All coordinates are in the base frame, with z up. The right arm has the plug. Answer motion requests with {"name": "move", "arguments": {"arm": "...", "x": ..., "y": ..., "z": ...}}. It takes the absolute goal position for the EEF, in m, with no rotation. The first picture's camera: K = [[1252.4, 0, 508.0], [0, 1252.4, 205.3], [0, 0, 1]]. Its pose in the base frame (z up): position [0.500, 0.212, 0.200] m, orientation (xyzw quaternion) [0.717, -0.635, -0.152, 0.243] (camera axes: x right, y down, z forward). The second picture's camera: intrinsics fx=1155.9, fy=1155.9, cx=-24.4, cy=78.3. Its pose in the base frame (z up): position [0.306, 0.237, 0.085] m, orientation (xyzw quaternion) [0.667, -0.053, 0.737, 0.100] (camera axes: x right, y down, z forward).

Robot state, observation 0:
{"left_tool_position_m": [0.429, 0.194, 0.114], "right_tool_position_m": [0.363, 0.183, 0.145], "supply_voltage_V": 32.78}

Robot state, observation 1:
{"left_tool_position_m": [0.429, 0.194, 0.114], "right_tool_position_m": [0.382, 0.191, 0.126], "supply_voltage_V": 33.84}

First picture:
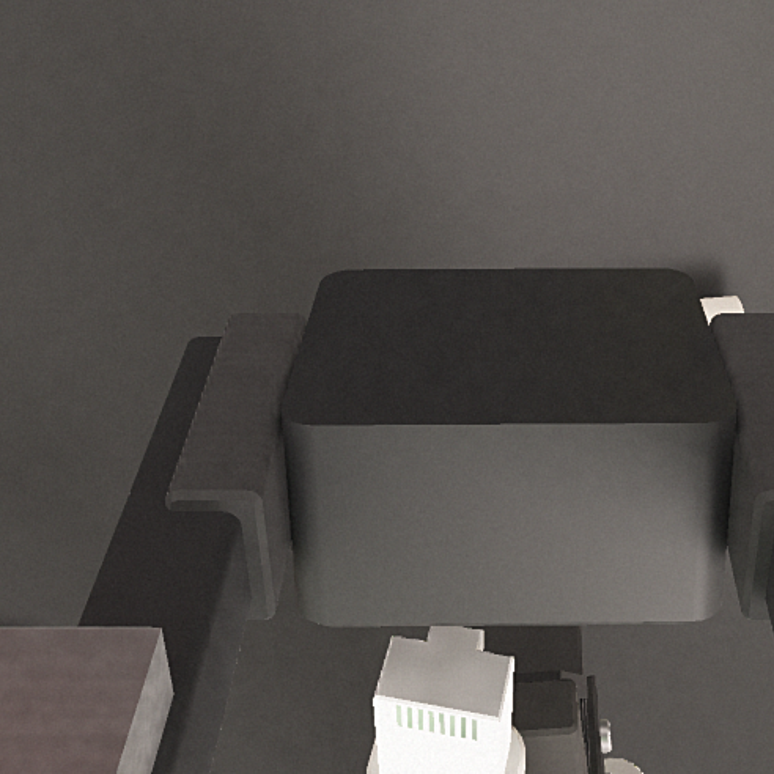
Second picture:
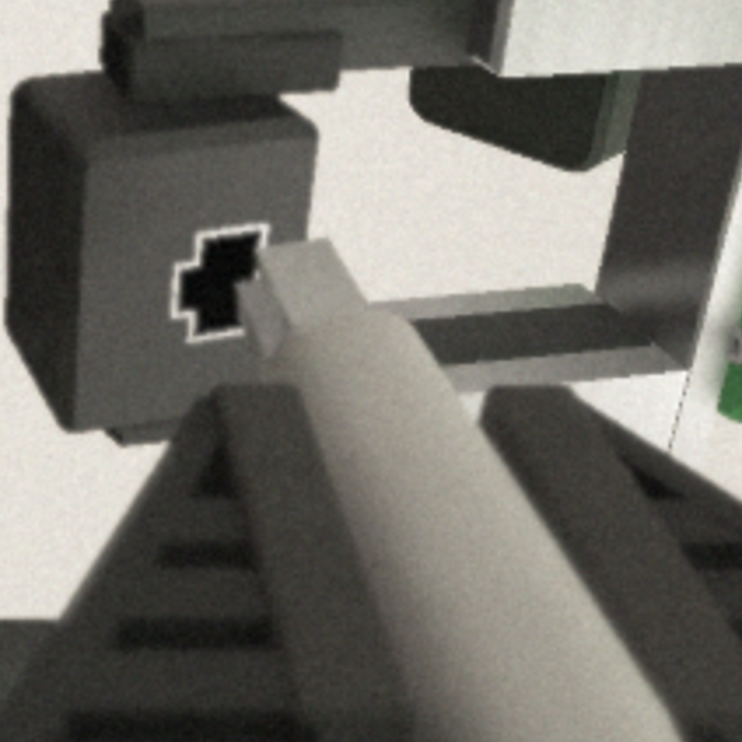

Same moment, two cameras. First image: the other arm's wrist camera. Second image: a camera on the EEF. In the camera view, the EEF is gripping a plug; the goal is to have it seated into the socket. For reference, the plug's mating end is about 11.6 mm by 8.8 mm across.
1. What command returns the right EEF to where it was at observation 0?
{"name": "move", "arguments": {"arm": "right", "x": 0.363, "y": 0.183, "z": 0.145}}
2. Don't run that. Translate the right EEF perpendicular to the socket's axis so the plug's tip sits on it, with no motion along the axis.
{"name": "move", "arguments": {"arm": "right", "x": 0.383, "y": 0.185, "z": 0.126}}
